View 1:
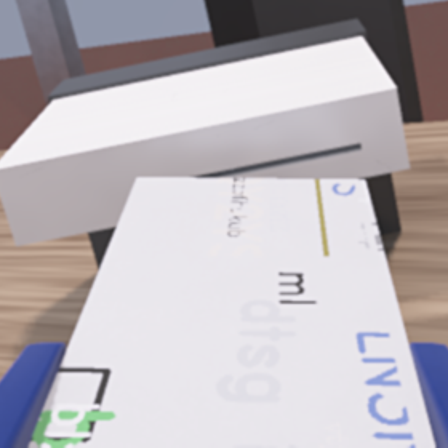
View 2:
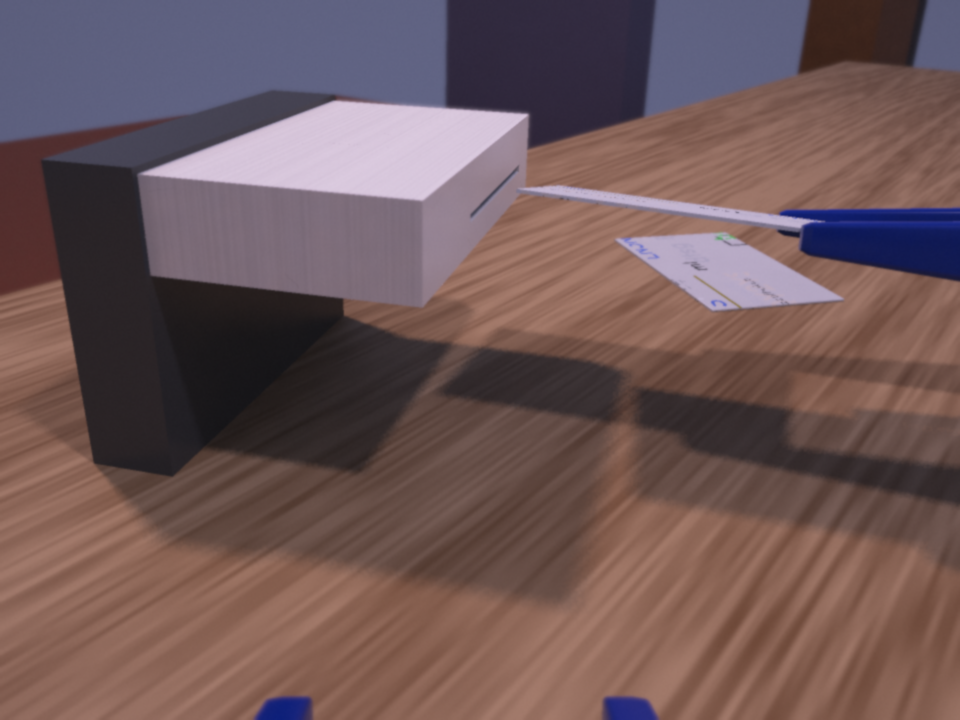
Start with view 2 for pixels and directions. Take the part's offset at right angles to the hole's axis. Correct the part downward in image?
Yes
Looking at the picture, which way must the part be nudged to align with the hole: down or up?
Down
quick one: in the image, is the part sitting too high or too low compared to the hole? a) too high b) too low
a
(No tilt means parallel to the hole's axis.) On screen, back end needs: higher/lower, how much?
Higher, 3°
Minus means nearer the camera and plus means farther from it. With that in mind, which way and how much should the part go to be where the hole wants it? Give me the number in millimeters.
+0.9 mm
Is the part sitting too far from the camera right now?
No
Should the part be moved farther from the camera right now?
Yes
